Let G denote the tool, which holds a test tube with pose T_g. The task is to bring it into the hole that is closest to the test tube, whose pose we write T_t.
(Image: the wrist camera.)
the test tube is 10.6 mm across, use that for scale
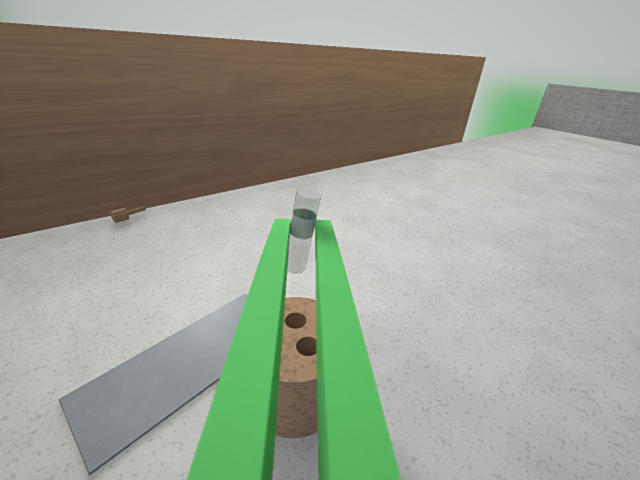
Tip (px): x=294, y=267
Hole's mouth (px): x=295, y=320
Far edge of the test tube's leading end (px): x=294, y=262
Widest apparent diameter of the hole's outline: 22 px
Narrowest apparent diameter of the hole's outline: 16 px
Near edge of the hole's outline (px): x=295, y=328
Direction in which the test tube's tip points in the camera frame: [-0.20, 0.85, 0.49]
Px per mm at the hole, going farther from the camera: 1.4
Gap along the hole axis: 34.8 mm
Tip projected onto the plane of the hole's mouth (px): x=293, y=320
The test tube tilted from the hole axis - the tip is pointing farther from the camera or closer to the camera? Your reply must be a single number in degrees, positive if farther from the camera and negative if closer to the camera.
-1
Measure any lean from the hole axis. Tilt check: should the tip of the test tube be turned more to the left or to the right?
right
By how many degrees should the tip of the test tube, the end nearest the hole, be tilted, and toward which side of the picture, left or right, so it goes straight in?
8° to the right
